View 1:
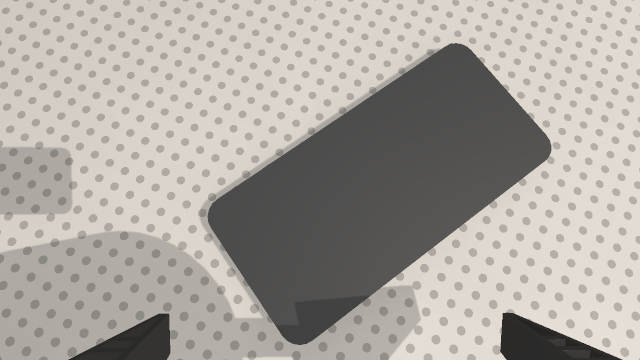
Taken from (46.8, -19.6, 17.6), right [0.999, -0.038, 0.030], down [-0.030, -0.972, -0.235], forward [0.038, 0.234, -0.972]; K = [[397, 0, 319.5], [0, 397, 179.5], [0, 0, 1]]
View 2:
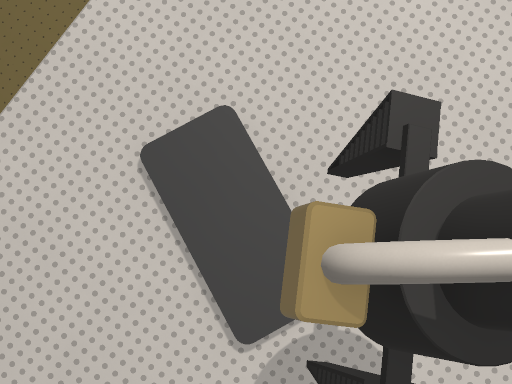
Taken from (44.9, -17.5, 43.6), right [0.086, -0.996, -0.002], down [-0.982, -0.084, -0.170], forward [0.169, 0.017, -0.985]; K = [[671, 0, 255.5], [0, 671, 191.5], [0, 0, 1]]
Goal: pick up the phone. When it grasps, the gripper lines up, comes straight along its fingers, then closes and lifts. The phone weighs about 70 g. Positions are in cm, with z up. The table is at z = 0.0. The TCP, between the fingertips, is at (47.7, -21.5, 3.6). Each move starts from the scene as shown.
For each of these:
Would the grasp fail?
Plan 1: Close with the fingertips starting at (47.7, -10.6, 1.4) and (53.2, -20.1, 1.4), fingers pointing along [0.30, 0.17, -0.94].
Yes
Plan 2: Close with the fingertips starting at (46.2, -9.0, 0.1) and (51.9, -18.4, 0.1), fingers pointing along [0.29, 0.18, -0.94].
Yes
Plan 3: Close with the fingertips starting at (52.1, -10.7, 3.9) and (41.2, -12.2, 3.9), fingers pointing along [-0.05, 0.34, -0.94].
Yes
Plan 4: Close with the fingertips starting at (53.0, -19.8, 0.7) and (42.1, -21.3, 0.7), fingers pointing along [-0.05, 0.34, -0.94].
Yes
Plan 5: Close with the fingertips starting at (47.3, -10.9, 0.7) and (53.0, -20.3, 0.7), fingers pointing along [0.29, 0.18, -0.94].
No
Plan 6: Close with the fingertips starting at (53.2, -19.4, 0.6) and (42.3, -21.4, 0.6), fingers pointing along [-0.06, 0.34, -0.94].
Yes
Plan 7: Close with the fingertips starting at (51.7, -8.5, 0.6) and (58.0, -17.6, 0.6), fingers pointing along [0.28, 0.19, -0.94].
No
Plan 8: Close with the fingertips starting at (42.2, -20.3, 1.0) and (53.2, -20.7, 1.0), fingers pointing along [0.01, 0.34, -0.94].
Yes
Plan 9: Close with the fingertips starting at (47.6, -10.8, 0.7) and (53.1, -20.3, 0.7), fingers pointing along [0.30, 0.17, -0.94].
No
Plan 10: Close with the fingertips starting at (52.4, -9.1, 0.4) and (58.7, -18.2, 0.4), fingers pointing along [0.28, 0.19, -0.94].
No
